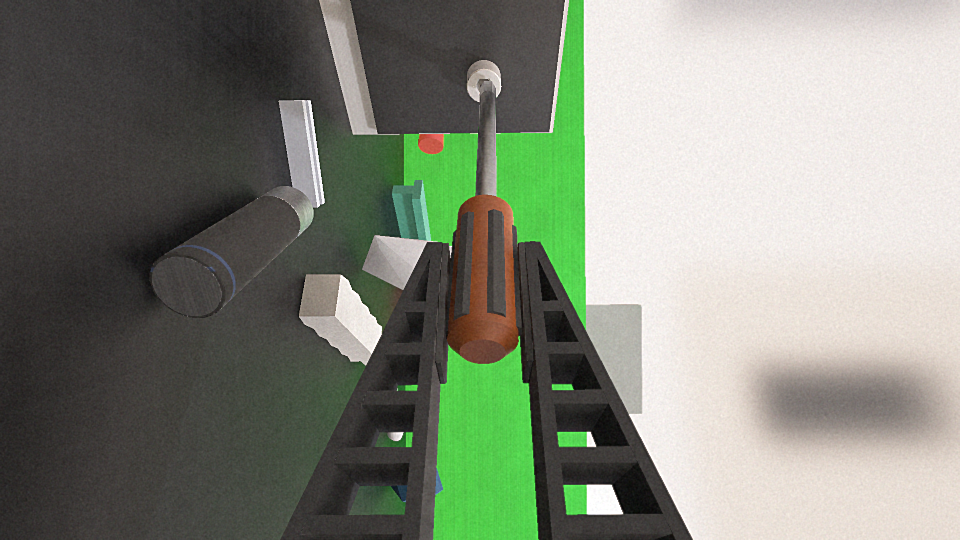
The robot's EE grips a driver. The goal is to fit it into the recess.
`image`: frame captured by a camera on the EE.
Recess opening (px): (483, 86)
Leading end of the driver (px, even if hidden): (487, 87)
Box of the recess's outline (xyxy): [476, 79, 491, 93]
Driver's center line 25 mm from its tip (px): (487, 117)
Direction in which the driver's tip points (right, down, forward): [0.02, -0.74, 0.67]
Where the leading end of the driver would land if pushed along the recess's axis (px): (487, 85)
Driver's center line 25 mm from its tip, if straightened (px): (488, 117)

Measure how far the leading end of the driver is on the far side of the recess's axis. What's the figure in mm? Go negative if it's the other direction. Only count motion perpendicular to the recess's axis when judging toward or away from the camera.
-0.6

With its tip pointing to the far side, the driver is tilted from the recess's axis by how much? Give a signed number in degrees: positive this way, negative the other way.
0

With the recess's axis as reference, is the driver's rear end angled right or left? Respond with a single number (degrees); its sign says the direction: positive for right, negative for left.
-1

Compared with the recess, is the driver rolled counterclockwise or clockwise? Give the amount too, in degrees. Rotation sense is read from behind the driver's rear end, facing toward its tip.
0°
